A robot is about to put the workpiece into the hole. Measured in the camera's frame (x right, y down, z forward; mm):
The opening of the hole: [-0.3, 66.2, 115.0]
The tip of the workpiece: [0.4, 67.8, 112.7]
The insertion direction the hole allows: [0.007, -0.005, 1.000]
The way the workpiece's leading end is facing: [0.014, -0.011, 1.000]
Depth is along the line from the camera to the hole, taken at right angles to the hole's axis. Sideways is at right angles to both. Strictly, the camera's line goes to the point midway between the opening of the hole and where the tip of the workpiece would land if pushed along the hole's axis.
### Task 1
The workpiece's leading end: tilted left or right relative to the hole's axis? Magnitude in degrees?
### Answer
0°

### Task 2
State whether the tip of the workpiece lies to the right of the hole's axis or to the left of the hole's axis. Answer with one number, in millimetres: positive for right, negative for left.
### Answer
0.8

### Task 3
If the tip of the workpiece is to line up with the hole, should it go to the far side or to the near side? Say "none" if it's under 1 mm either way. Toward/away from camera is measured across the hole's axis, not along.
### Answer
Near side
